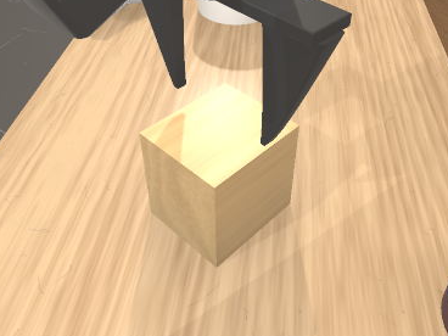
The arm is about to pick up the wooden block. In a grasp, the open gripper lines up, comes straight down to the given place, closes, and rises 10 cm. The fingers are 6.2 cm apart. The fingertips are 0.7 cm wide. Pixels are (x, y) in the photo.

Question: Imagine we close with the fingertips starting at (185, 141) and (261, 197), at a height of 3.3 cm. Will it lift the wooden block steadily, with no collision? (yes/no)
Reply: yes
